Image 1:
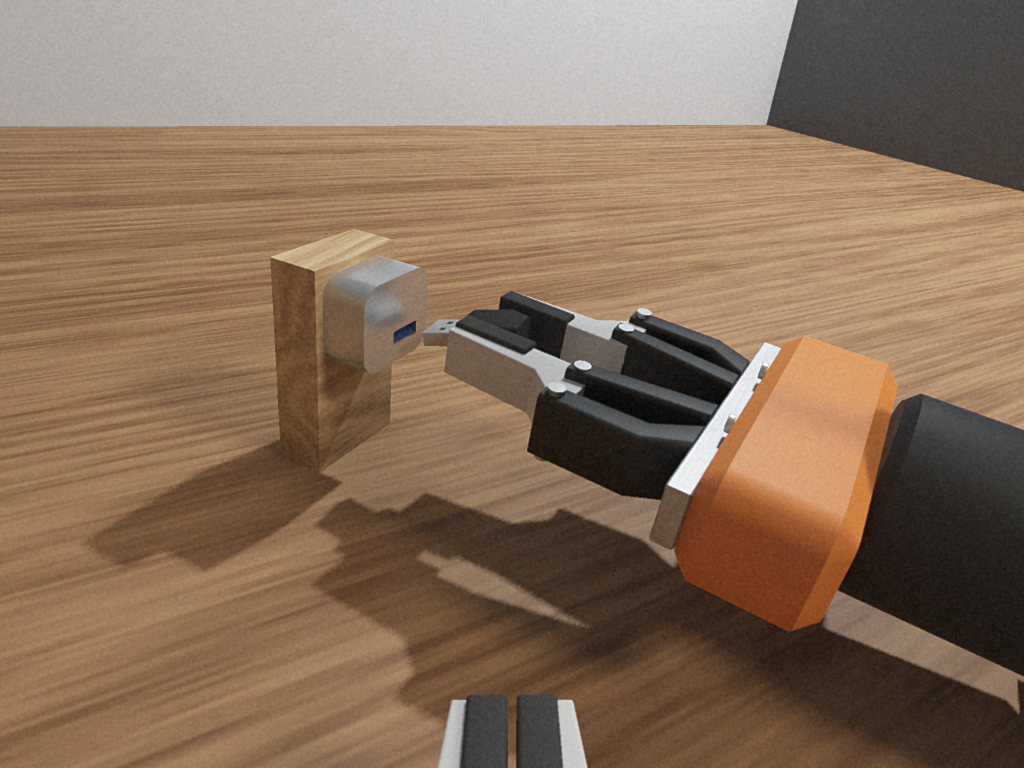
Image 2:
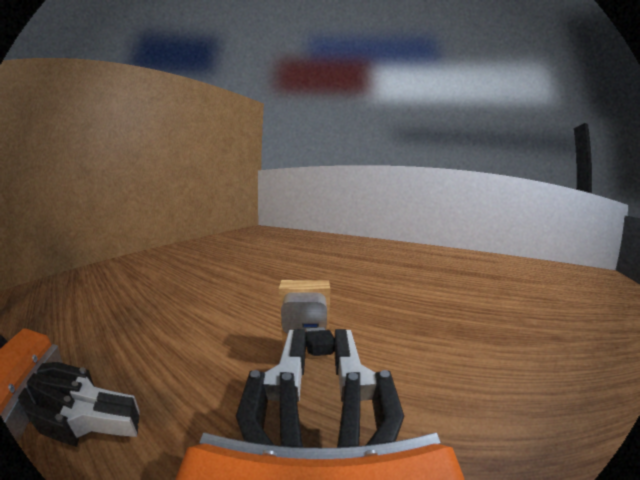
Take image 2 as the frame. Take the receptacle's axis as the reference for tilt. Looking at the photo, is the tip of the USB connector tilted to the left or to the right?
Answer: To the left.
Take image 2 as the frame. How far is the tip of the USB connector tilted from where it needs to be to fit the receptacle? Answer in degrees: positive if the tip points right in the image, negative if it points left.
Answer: -7°
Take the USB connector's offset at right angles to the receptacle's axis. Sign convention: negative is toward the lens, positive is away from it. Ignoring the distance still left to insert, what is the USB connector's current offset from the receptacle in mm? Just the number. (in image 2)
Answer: -1.0
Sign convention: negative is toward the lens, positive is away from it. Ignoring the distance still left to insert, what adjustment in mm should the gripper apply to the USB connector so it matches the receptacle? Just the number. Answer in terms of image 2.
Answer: 1.0
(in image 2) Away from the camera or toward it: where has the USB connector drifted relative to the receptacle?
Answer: Toward it
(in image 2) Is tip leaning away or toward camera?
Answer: away
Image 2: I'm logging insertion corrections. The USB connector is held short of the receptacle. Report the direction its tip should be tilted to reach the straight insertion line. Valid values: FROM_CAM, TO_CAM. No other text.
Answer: TO_CAM
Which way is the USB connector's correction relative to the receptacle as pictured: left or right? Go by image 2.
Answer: Left
